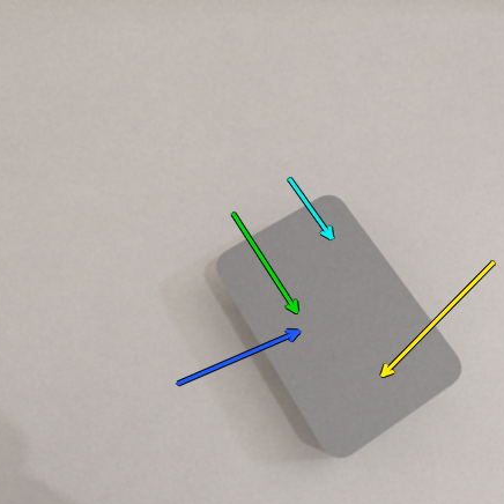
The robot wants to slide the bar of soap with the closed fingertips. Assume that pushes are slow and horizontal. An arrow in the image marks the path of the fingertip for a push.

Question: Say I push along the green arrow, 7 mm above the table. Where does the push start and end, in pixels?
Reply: From (233, 214) to (296, 311)

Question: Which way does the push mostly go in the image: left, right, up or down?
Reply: down

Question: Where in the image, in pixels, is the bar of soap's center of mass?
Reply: (334, 322)

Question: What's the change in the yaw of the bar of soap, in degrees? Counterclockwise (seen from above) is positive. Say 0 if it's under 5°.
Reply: 15
